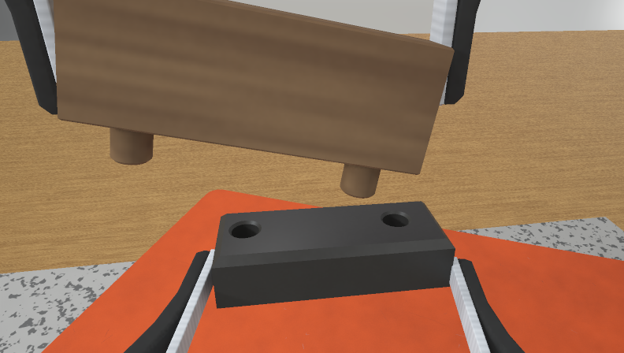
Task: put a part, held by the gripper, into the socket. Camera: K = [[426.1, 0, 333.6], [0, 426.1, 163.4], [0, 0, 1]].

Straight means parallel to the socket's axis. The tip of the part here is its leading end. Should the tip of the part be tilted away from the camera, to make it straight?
Yes
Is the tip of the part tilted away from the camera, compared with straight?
No
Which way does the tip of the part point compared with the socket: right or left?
Left
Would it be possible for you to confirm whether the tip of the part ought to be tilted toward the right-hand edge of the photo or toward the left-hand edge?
It ought to be tilted toward the right-hand edge.
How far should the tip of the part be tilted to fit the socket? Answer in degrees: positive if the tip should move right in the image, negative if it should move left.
+11°
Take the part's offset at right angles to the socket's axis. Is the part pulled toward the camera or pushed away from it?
pulled
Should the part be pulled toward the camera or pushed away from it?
pushed
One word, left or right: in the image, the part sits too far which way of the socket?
left
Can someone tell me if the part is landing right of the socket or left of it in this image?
It's landing left of it.
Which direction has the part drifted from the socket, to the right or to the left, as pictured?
It has drifted to the left.
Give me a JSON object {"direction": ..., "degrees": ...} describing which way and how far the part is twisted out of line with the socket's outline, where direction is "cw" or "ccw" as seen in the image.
{"direction": "cw", "degrees": 5}
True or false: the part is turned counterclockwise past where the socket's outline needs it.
False
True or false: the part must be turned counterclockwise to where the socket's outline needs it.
True
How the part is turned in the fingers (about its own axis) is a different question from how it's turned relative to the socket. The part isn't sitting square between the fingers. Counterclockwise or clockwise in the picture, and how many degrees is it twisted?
Clockwise, 3°
